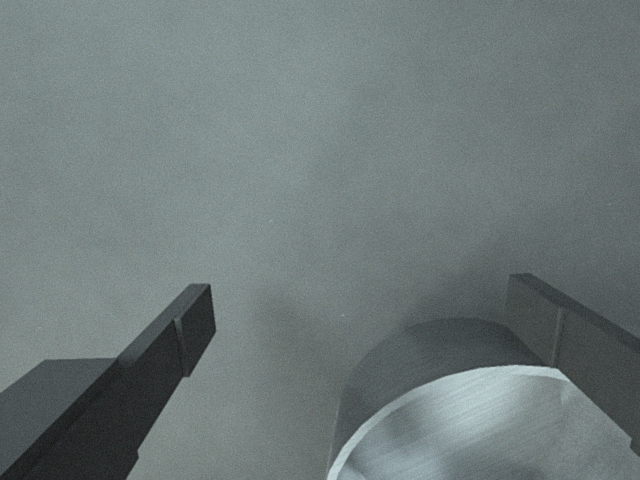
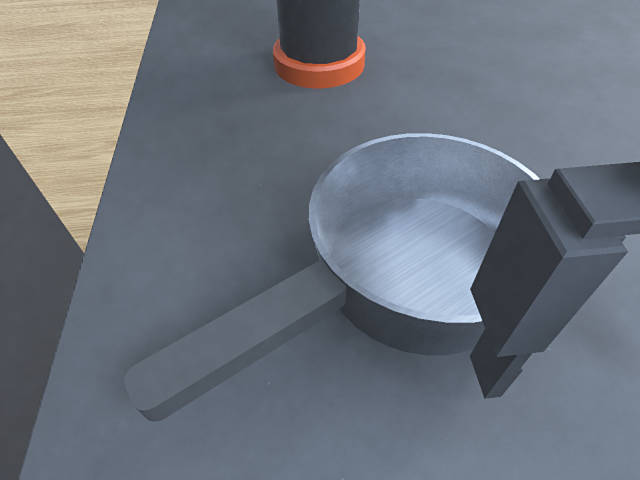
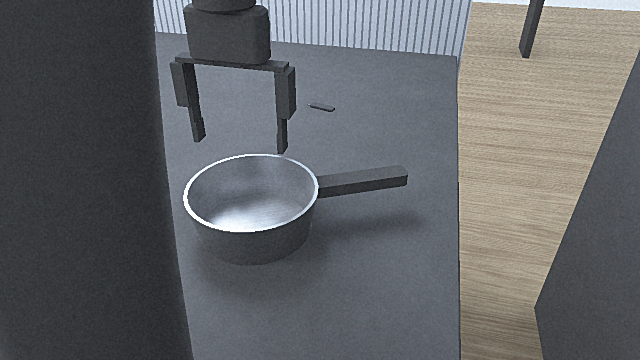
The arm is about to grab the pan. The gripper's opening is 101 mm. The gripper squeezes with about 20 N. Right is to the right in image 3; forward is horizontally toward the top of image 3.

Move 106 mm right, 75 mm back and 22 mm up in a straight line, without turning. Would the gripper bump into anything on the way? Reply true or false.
false
